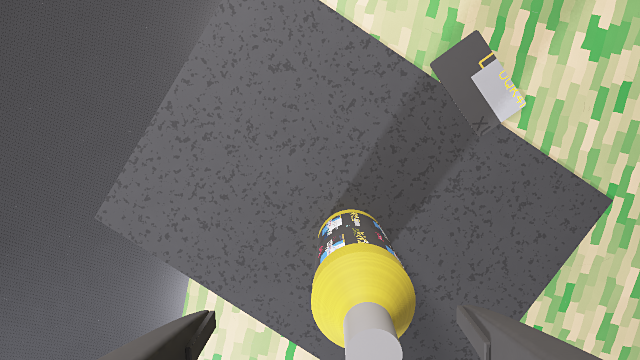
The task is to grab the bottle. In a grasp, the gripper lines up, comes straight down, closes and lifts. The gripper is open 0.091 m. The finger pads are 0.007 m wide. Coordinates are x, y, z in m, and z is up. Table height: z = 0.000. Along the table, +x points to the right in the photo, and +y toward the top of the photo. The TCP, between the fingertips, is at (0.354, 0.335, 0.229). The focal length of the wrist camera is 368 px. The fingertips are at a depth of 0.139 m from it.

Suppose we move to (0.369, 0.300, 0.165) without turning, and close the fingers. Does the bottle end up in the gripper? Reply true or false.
true

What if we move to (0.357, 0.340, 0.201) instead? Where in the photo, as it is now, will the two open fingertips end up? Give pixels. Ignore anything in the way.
(241, 277) and (442, 272)

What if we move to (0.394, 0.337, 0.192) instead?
(324, 275) and (516, 271)

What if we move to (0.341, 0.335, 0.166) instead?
(227, 261) and (392, 257)

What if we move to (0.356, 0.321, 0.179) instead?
(251, 295) and (426, 291)

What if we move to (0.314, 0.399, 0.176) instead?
(167, 146) and (346, 139)

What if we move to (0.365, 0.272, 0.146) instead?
(278, 348) and (425, 345)

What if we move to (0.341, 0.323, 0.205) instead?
(206, 315) and (407, 310)

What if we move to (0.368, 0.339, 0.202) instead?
(266, 281) and (469, 276)
